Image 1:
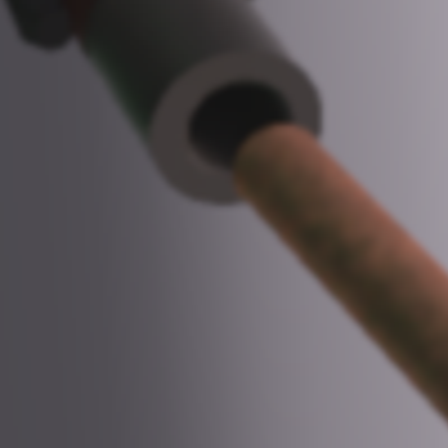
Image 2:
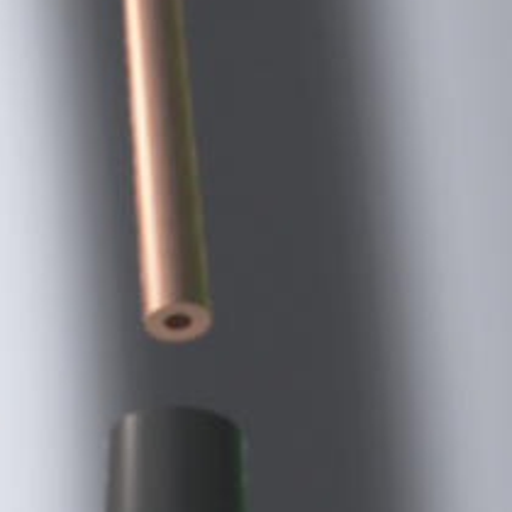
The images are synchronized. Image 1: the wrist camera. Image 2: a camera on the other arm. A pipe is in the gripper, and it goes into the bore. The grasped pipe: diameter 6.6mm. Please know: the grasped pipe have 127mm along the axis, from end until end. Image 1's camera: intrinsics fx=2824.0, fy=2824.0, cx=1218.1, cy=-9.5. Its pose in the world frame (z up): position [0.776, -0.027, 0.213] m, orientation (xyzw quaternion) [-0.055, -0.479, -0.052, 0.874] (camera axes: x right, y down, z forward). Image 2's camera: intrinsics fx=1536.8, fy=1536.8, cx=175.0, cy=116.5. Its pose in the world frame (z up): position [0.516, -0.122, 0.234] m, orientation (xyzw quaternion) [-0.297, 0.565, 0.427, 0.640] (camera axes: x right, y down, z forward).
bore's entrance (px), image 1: (238, 128)
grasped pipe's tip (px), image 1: (277, 167)
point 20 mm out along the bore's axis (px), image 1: (320, 245)
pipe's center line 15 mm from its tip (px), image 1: (355, 249)
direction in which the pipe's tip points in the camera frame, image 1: [-0.60, -0.34, 0.72]
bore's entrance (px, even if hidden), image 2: (175, 442)
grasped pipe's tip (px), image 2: (177, 322)
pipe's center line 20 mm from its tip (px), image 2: (165, 164)
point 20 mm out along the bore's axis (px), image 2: (175, 272)
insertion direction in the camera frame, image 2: [0.00, 0.74, -0.68]
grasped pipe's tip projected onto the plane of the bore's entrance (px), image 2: (177, 428)
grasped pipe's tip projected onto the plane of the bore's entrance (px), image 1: (229, 99)
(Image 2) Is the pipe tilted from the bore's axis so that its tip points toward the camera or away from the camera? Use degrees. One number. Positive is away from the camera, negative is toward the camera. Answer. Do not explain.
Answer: 2
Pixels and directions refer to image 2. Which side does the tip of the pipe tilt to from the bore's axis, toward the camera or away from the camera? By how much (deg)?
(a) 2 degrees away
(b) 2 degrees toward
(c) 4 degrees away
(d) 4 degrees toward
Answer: a
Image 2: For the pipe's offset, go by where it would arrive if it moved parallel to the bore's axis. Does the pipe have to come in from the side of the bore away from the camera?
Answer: No
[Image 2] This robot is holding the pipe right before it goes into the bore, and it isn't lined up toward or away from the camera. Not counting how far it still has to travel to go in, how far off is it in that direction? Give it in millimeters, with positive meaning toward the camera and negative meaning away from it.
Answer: +3 mm
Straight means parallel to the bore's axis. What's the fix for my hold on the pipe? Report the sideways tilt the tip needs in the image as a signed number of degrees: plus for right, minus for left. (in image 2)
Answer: -4°
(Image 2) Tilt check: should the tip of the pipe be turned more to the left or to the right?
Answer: left
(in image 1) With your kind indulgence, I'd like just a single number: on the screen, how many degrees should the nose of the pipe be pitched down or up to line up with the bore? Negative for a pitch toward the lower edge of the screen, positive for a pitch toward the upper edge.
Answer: +2°
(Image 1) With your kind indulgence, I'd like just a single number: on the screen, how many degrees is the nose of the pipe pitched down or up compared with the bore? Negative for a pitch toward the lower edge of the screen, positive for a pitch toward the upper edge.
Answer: -2°
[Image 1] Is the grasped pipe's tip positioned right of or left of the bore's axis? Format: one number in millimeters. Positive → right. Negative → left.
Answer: 0
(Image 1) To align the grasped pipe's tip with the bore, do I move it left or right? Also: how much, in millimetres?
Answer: 0 mm
